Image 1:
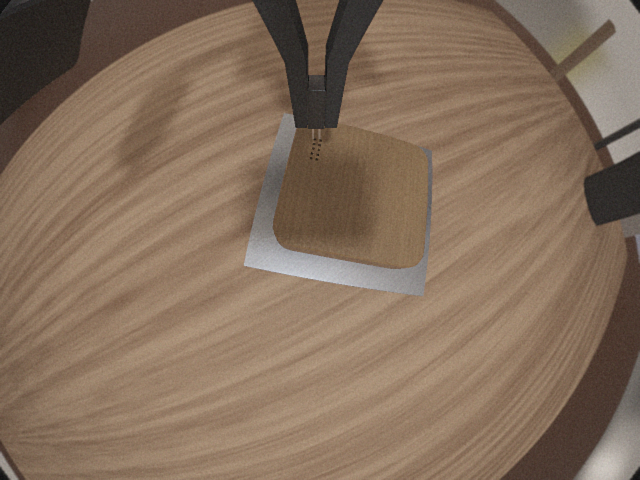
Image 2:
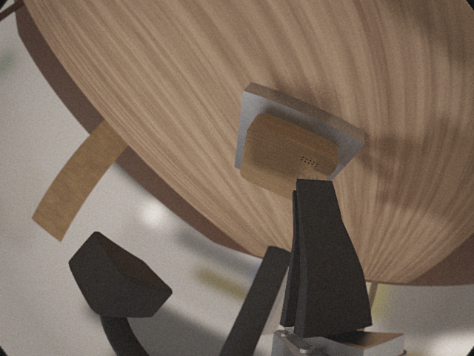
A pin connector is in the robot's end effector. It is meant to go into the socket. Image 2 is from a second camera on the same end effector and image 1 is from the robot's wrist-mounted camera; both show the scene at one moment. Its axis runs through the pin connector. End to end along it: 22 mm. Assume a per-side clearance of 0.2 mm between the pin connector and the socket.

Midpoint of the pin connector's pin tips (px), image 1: (316, 130)
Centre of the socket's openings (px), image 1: (315, 149)
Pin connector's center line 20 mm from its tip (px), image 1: (316, 87)
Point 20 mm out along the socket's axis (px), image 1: (321, 122)
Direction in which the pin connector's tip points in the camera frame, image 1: [-0.02, 0.47, 0.88]
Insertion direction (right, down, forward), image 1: [-0.11, 0.16, 0.98]
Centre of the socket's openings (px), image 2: (309, 162)
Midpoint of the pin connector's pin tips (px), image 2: (308, 176)
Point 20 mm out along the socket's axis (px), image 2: (302, 187)
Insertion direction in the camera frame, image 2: [0.42, -0.77, 0.48]
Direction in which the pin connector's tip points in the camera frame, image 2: [0.12, -0.78, 0.62]
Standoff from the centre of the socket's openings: 11.9 mm
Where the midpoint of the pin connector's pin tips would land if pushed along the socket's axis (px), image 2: (312, 161)
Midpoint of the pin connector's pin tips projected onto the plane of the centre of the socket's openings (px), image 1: (313, 145)

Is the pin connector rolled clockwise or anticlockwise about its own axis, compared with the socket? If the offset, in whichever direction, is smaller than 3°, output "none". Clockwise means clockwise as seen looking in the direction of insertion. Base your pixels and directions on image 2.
Anticlockwise

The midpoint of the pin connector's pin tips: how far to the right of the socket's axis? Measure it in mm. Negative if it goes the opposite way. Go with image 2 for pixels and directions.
1.9

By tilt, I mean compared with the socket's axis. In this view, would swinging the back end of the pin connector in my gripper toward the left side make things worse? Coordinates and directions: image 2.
No

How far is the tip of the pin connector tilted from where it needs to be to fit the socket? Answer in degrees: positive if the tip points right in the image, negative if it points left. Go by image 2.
-19°

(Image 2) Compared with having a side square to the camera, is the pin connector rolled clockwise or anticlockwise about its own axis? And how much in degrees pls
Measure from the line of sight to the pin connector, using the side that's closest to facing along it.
Clockwise, 21°

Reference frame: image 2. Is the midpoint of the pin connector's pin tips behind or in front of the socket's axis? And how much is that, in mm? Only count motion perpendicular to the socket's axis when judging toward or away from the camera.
In front, 0.9 mm

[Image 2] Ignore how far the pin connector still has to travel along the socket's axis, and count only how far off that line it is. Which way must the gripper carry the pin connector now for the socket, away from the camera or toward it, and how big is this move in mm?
Away from the camera, 0.9 mm.

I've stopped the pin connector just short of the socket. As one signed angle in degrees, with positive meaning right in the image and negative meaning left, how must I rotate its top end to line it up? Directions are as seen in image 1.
8°

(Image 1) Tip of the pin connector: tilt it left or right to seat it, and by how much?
Left by 8°
